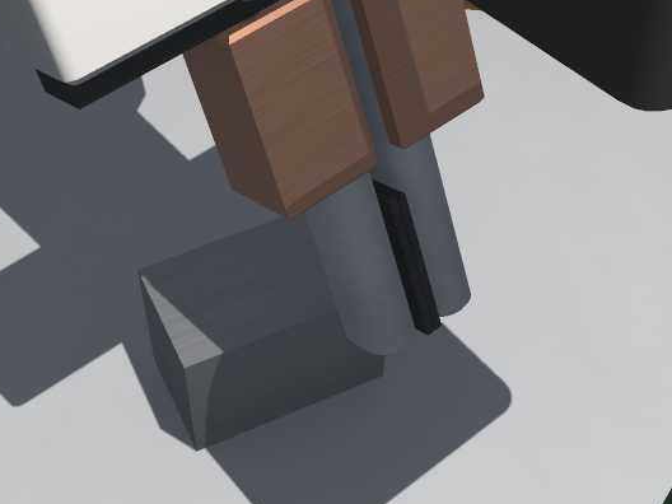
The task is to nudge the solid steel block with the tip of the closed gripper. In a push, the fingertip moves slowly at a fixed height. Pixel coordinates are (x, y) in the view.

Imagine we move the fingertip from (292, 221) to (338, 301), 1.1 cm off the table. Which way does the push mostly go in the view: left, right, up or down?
down

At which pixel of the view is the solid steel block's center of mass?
(266, 325)

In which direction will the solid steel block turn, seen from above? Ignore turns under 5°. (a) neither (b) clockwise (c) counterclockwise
b
